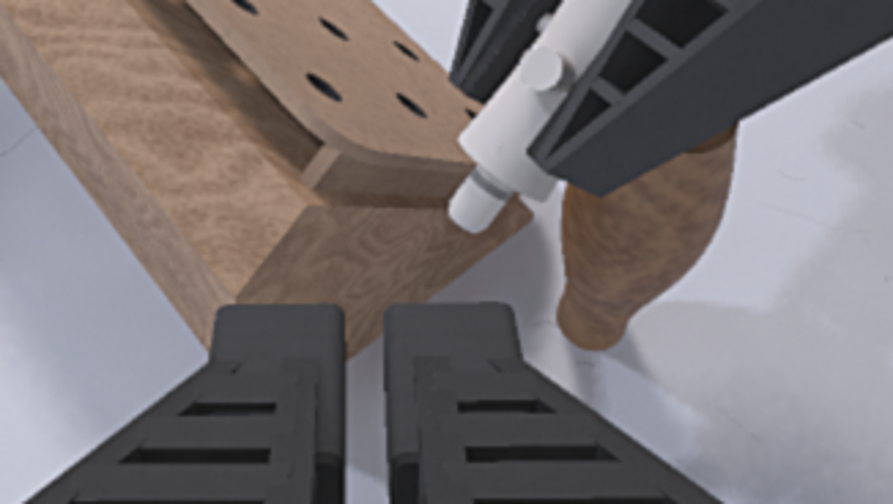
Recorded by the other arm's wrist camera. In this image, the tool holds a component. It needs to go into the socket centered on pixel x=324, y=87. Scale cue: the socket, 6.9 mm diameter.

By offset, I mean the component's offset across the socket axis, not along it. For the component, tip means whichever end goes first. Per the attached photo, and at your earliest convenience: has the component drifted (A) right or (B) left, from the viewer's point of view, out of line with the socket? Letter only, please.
A
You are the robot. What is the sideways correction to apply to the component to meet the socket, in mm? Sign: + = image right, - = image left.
-30 mm
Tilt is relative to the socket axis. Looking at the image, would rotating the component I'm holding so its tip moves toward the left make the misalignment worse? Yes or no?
No
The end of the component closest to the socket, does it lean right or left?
It leans right.
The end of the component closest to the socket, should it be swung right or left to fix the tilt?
It should be swung left.
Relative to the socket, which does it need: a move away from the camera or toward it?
away
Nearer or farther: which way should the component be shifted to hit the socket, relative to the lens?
Farther
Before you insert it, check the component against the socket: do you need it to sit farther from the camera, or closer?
Farther
